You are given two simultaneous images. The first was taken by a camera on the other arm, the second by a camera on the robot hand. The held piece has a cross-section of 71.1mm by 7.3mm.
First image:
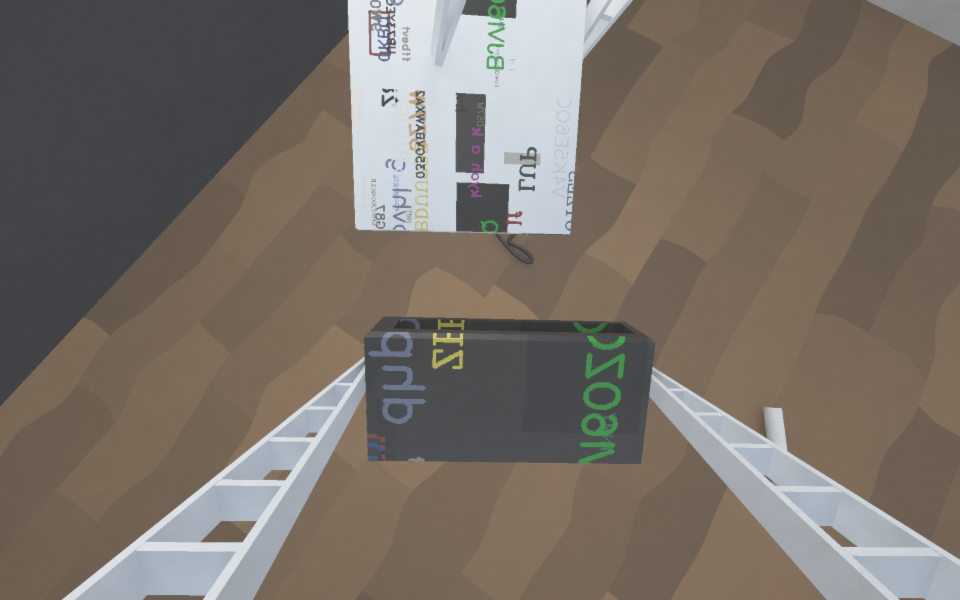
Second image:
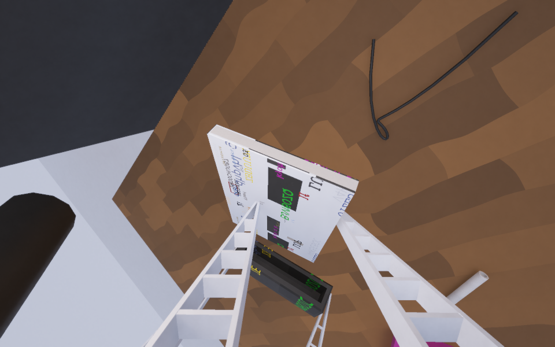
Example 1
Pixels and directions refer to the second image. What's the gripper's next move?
Roll the held piece 3.6° clockwise, as seen from its back end. Shift the held piece 11.3 mm right and 16.2 mm toward the camera. Then guide it straight in.
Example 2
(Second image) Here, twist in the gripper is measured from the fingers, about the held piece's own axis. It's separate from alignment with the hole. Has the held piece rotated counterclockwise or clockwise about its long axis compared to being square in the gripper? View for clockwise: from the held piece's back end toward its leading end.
Clockwise
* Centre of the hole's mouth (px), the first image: (513, 325)
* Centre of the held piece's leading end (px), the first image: (464, 232)
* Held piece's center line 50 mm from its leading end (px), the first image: (467, 71)
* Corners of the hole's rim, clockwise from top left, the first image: (400, 318), (620, 323), (635, 333), (392, 328)
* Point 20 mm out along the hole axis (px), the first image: (515, 265)
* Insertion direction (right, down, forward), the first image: [-0.03, 0.98, 0.19]
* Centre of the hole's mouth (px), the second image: (283, 270)
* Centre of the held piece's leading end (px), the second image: (273, 237)
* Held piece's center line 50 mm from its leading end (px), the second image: (275, 207)
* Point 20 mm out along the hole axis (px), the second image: (284, 264)
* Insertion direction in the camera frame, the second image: [-0.04, 0.60, 0.80]
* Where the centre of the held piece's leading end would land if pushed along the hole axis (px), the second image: (272, 249)
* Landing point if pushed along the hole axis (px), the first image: (463, 317)
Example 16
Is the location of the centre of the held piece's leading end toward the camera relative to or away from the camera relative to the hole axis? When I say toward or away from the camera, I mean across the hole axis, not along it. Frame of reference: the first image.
Away
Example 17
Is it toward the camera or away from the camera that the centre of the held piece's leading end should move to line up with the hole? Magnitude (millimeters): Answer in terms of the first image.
Toward, 9.9 mm
